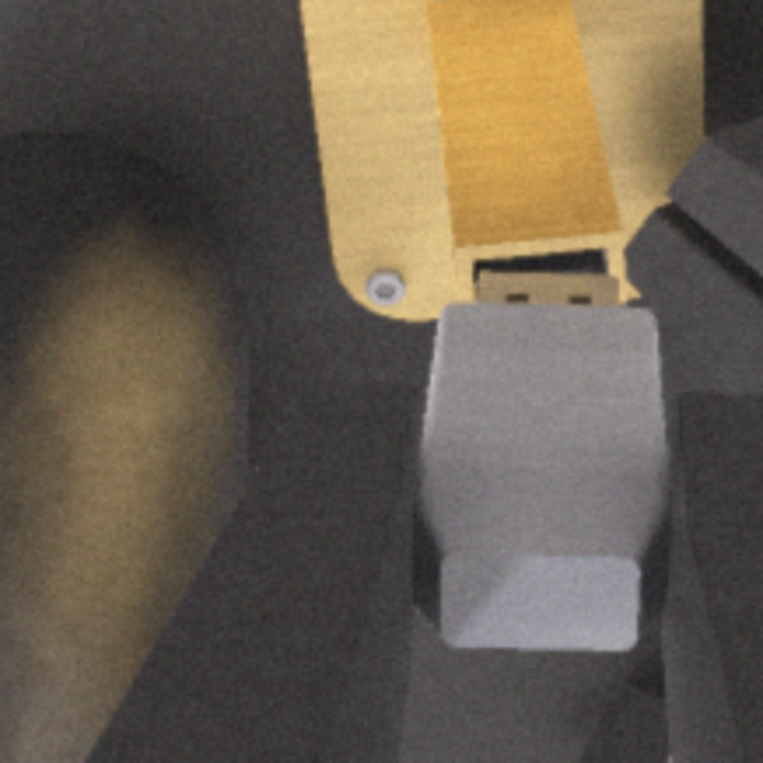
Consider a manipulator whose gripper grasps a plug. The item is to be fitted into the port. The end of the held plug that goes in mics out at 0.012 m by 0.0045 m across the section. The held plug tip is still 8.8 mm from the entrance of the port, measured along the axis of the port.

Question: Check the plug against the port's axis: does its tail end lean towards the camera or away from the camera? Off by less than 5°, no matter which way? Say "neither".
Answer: towards
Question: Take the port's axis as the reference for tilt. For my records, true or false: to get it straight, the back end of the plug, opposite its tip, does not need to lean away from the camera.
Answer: False
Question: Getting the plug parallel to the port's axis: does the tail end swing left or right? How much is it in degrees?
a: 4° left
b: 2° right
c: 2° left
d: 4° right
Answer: d
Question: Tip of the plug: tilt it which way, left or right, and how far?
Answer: 4° to the left
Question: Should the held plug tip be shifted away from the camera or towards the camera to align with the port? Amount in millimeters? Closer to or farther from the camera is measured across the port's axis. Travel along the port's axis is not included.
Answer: away, 3.7 mm
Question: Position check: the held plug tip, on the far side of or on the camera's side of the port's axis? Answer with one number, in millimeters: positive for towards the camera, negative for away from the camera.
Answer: 3.7
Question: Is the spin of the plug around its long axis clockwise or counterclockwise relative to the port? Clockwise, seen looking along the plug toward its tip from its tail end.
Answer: clockwise
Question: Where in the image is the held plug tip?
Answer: (548, 296)
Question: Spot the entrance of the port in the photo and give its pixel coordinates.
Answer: (541, 275)
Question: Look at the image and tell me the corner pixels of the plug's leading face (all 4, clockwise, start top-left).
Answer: (479, 270), (619, 274), (617, 322), (478, 318)
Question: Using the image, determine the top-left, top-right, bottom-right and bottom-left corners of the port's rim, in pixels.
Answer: (471, 260), (607, 246), (609, 290), (475, 304)
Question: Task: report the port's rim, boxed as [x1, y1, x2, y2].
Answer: [471, 246, 609, 304]
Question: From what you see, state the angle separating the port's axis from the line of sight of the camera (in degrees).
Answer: 34°
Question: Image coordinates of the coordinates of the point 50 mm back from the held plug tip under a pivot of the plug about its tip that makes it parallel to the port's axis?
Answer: (617, 708)
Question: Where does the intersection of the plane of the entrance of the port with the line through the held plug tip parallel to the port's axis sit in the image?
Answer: (539, 241)
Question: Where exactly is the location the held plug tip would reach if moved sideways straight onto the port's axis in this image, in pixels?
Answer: (550, 331)
